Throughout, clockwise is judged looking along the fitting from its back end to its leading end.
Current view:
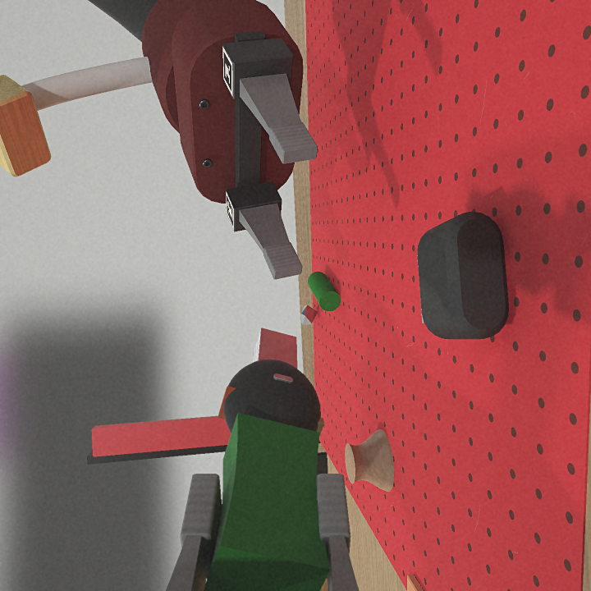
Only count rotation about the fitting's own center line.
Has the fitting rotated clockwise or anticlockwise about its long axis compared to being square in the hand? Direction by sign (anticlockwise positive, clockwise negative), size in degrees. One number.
-17

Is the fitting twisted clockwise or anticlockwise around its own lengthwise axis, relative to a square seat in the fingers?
clockwise
